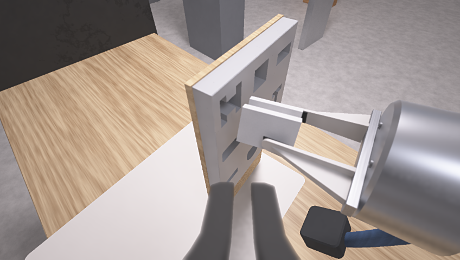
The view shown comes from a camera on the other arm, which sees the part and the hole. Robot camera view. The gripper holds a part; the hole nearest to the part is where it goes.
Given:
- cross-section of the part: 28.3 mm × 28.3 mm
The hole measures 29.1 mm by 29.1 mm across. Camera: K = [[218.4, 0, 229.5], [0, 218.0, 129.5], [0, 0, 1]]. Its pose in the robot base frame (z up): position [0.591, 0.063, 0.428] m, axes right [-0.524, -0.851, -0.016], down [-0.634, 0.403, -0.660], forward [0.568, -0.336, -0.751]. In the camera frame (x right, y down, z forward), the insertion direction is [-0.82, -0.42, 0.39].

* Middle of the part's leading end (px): (244, 117)
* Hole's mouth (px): (231, 104)
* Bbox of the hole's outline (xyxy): [219, 82, 241, 126]
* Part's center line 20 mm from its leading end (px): (268, 124)
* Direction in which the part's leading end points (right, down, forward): [-0.94, -0.27, 0.22]
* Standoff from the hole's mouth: 13.6 mm
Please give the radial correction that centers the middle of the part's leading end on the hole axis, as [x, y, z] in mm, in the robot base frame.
[0.7, -1.6, 5.6]
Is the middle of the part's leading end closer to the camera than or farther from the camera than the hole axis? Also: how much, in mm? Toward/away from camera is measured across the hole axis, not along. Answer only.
3.1 mm farther
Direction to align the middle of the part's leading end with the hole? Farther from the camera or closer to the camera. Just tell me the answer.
Closer
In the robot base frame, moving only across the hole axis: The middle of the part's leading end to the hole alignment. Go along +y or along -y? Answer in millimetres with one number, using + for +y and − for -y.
-1.6
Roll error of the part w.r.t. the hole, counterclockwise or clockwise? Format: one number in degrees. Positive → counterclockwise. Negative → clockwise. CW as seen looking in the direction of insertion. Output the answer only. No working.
-22
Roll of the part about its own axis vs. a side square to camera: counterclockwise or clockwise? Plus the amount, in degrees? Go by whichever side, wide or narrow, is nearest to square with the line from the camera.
24° counterclockwise
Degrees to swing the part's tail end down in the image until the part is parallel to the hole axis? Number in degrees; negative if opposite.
+10
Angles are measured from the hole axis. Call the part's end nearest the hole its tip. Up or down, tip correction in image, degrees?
Up 10°
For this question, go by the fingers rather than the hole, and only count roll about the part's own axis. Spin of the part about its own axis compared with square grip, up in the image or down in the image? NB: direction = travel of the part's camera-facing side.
Up
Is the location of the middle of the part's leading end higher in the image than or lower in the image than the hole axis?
Lower
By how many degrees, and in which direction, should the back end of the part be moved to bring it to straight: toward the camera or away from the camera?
11°, toward the camera
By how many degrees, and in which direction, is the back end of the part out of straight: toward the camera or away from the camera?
11°, away from the camera
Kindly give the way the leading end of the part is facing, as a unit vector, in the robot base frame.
[0.79, 0.61, 0.03]
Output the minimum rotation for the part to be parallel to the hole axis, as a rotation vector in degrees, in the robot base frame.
[-1, 1, -15]
